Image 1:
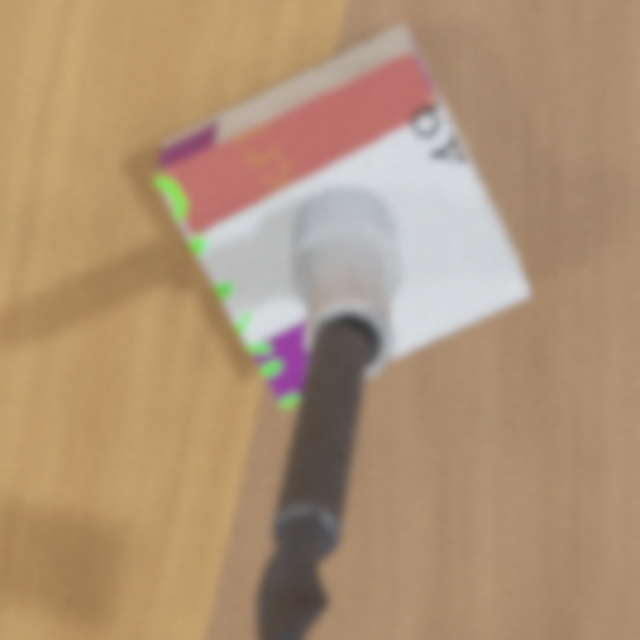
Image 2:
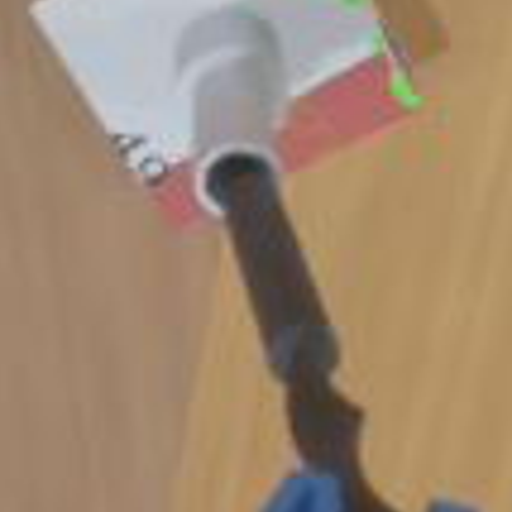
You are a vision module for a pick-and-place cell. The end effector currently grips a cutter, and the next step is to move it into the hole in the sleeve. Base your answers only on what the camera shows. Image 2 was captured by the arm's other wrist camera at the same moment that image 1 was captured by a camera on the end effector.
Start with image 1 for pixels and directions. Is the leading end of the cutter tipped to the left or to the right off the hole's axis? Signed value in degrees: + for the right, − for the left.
6
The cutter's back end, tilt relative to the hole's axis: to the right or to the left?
Left
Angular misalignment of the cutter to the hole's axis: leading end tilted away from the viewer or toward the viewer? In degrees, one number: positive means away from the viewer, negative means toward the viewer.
-4
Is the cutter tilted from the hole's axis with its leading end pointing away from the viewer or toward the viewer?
Toward
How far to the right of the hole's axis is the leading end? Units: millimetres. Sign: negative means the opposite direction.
-1
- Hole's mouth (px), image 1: [350, 343]
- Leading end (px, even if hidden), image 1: [340, 348]
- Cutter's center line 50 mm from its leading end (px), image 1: [289, 617]
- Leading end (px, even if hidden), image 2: [249, 199]
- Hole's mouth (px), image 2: [237, 181]
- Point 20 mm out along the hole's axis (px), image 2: [243, 271]
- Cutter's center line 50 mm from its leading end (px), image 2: [329, 429]
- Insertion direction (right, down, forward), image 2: [-0.04, -0.38, 0.93]
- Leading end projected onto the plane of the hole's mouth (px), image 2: [248, 187]
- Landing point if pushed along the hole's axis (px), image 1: [339, 338]
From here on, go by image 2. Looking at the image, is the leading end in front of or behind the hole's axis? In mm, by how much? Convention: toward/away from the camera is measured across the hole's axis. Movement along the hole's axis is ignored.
Behind, 1 mm
